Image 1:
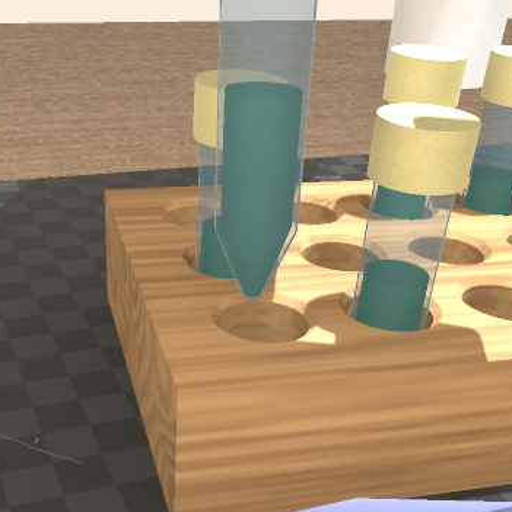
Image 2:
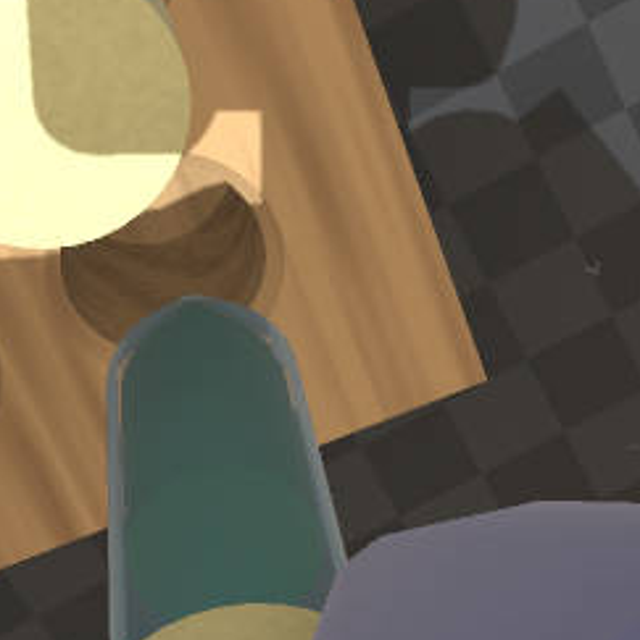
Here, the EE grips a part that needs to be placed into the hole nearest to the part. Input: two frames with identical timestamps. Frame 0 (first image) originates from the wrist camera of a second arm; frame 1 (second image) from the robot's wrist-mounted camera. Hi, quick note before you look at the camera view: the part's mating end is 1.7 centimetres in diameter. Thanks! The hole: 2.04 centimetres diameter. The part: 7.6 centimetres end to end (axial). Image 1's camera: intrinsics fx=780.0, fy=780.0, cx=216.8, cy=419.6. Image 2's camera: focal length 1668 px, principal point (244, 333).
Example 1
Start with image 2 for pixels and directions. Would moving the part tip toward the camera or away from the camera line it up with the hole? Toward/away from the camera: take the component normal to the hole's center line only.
Toward
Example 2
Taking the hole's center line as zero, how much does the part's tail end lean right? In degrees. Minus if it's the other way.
-2
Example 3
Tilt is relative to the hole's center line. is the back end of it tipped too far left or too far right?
left
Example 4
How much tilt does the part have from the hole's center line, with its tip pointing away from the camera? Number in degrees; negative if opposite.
-1
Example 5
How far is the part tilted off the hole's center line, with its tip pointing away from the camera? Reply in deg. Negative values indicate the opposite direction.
-1
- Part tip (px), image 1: (251, 296)
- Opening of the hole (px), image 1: (264, 315)
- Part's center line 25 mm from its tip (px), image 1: (258, 180)
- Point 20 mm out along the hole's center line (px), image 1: (272, 229)
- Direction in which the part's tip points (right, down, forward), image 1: [-0.03, 0.83, 0.56]
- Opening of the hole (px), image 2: (164, 266)
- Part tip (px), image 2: (193, 314)
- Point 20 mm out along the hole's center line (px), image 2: (180, 349)
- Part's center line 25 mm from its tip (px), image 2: (210, 440)
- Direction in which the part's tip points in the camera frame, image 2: [-0.08, -0.43, 0.90]
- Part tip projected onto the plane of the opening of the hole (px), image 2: (188, 293)
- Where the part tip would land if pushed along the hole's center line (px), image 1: (250, 319)
